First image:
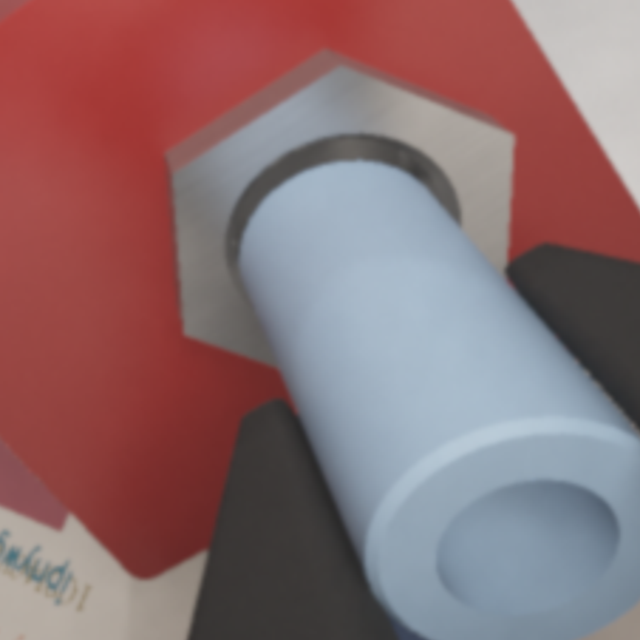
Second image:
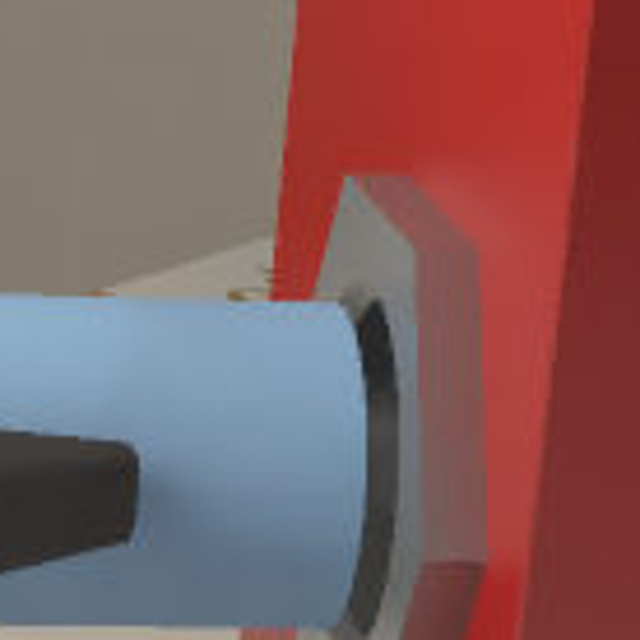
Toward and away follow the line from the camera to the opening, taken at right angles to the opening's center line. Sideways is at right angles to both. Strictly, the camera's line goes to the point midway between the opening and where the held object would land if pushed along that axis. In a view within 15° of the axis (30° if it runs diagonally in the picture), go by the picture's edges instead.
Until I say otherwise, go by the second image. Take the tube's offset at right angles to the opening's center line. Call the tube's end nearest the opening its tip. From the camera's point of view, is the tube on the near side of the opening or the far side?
The far side.
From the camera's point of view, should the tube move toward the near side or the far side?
Toward the near side.
